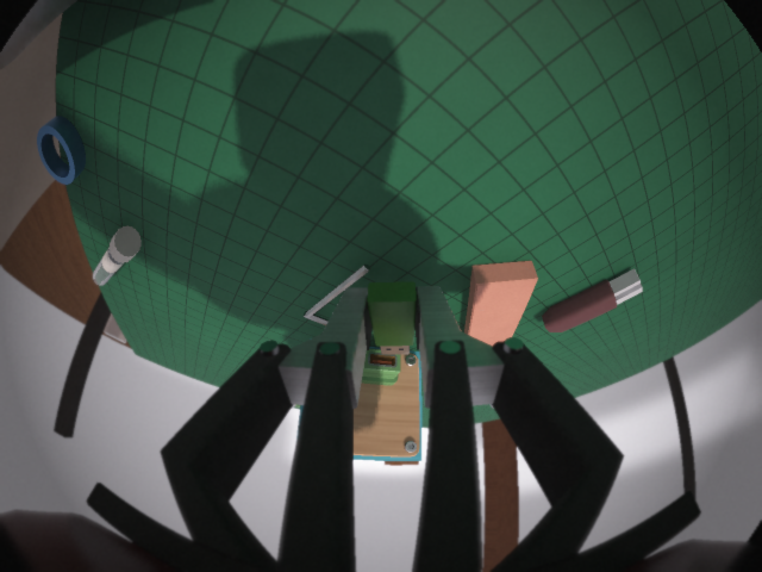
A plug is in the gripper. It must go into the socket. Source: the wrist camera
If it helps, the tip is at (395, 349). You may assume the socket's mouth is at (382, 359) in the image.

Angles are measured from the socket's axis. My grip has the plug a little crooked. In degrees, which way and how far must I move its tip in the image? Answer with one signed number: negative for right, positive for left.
16°

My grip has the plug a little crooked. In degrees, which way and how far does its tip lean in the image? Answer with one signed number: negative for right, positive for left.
-16°

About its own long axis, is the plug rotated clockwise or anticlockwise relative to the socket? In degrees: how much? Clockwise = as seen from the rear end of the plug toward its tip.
Anticlockwise, 1 degree

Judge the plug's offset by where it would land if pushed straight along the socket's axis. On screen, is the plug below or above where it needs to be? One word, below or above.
below

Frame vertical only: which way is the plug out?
Toward the bottom

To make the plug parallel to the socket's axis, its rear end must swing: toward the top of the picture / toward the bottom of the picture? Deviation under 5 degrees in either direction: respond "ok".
ok

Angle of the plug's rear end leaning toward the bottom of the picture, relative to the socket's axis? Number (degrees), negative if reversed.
-1
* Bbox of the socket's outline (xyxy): [369, 353, 395, 365]
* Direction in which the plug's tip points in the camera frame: [0.07, 0.59, 0.80]
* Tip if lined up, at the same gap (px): (390, 346)
